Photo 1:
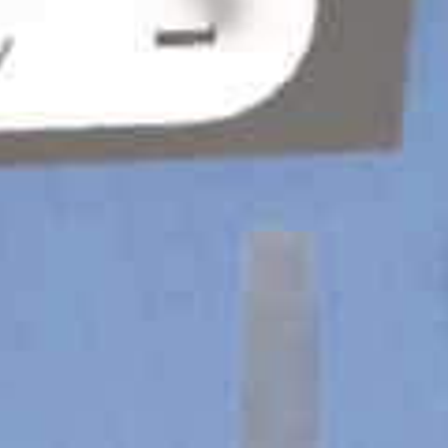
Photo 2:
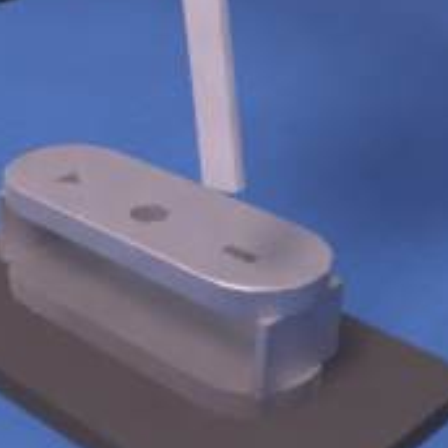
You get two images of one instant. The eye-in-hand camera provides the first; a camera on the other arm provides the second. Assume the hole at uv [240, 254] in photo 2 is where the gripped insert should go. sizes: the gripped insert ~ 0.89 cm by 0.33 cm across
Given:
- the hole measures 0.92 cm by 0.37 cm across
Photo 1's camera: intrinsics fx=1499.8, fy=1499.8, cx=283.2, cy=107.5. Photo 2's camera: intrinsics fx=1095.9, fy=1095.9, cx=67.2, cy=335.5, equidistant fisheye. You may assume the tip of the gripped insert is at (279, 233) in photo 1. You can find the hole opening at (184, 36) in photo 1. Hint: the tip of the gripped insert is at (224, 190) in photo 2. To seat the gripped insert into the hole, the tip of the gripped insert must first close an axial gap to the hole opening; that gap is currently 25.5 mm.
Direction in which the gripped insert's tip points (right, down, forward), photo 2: [0.14, 0.90, 0.41]
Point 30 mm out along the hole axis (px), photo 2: (246, 132)
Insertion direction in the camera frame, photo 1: [-0.17, -0.43, 0.89]
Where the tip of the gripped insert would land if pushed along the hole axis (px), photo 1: (250, 148)
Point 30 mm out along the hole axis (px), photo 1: (211, 127)
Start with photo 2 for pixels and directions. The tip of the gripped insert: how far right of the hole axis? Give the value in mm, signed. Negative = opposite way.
-4.1
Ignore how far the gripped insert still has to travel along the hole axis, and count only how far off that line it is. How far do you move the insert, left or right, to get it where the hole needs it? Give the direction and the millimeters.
4.1 mm right
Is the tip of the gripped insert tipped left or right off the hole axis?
Right
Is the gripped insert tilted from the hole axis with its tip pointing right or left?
Right
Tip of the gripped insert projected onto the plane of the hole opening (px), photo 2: (219, 299)
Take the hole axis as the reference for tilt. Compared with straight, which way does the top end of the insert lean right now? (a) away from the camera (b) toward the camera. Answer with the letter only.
a
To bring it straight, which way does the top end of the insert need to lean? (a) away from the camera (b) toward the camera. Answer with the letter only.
b
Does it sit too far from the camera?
No.
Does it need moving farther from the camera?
Yes.
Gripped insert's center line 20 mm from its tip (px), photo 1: (278, 314)
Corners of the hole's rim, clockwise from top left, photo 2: (219, 249), (230, 244), (260, 258), (250, 263)
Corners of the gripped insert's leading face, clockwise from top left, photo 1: (250, 226), (308, 226), (307, 241), (250, 241)
